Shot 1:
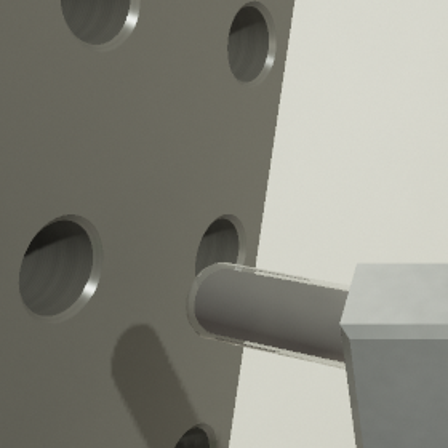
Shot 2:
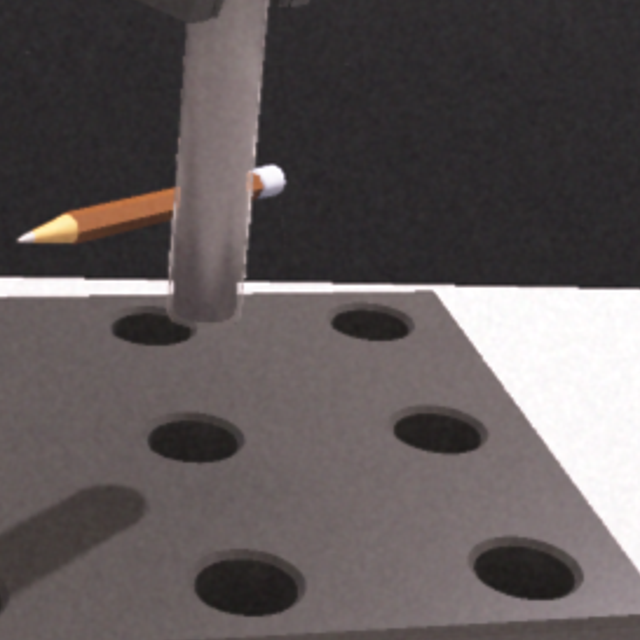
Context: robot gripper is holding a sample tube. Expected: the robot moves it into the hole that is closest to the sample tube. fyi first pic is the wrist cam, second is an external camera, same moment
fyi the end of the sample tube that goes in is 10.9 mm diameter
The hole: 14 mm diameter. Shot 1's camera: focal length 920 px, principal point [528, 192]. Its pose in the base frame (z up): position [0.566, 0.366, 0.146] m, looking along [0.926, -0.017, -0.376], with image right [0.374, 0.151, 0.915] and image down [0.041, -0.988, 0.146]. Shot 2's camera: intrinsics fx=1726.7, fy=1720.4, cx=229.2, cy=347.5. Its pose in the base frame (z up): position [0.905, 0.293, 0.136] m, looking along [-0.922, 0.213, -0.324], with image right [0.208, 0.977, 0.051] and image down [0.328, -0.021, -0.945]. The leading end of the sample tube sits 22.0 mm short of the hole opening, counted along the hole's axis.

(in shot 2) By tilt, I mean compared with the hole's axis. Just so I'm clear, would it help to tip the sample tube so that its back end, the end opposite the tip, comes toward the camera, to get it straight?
Yes
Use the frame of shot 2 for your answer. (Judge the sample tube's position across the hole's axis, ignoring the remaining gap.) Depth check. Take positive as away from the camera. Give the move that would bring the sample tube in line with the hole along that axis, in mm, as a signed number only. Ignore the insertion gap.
+3.9
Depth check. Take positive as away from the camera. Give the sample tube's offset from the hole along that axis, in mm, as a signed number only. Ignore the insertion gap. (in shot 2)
-3.9
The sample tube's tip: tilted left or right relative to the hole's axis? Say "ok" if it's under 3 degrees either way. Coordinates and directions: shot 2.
ok
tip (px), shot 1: [211, 299]
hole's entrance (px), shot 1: [63, 269]
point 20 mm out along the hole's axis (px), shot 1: [183, 294]
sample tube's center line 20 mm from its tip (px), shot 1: [329, 323]
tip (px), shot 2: [203, 318]
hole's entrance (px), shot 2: [192, 436]
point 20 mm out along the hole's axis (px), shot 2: [202, 319]
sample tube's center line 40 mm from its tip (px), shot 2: [224, 45]
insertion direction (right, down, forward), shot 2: [-0.08, 0.90, 0.44]
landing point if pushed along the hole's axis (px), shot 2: [193, 449]
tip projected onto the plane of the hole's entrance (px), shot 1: [82, 272]
